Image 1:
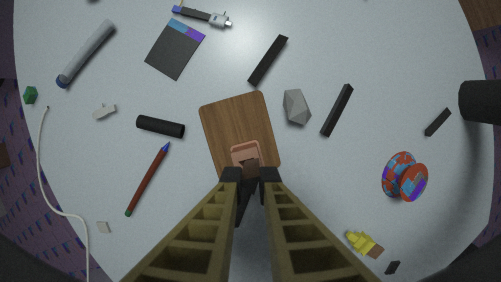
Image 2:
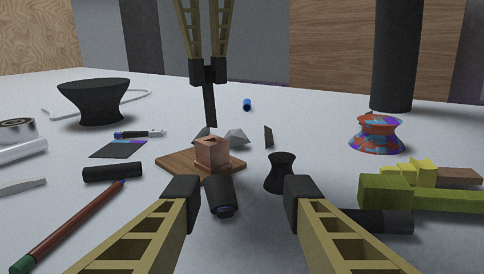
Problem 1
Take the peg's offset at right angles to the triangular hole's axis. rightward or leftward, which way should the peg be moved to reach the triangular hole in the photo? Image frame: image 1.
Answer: leftward
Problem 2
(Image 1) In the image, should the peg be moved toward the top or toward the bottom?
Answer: Bottom
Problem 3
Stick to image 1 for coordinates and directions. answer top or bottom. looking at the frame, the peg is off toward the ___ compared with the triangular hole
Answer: top
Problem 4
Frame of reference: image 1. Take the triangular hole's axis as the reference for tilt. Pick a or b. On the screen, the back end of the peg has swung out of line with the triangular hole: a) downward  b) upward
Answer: b
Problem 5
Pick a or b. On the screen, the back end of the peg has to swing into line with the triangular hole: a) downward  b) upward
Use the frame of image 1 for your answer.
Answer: a
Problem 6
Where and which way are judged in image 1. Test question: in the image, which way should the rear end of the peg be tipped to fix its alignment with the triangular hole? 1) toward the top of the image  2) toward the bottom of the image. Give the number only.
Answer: 2
